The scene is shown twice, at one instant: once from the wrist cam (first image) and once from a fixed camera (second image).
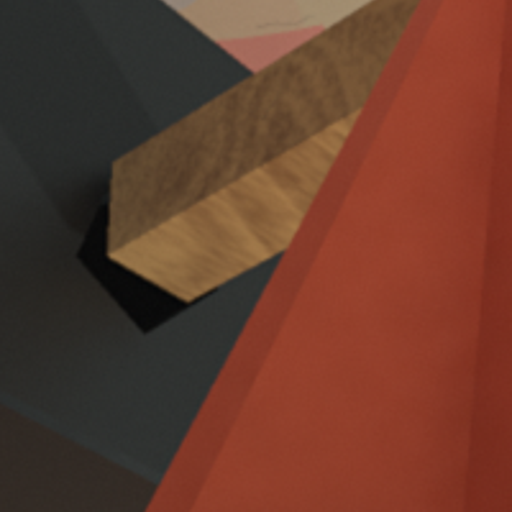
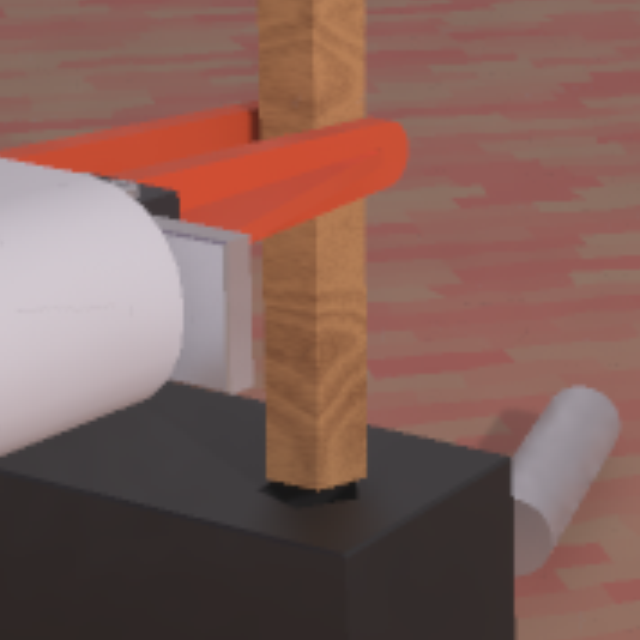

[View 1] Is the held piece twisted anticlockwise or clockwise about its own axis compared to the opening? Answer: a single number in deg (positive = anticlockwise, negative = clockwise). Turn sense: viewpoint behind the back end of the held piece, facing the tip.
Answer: 20

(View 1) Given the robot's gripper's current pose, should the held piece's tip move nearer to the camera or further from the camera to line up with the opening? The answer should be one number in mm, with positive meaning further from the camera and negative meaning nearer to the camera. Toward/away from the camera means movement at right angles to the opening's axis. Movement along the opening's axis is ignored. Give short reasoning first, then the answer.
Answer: View 1: tip at x=167, y=221, opening at x=153, y=248
View 2: tip at x=316, y=472, opening at x=312, y=488
Let g be the gap along the axis, d the offset away from view 1's camera, and s the offset downward in view 1
s ≈ -1.9 mm
In view 1 it looks 2.5 mm out along the axis: 0.66 g + 0.75 d + 0.01 s = 2.5
In view 2 it looks 0.9 mm across the axis (right is positive): 0.95 d + 0.31 s = 0.9
Solving: g = 2.0 mm, d = 1.6 mm
Answer: -1.6

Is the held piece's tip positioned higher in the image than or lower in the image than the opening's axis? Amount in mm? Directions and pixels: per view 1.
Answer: Higher, 1.9 mm

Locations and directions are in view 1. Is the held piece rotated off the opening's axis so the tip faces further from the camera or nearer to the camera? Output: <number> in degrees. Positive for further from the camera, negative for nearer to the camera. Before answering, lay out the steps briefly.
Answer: If it were straight, the held piece would be seen about 42° from end-on
It's seen about 45° from end-on
Its back end leans 45 - 42 = 3° further from the camera, so its tip points nearer to the camera
Answer: -3
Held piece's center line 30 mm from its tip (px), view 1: x=356, y=111
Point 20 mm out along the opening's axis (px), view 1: x=273, y=184
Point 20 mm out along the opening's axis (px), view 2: x=307, y=385
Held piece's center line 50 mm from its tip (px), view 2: x=312, y=207
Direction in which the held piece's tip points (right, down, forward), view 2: [-0.07, 0.93, 0.37]
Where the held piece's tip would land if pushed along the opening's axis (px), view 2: x=316, y=483
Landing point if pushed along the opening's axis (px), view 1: x=155, y=228
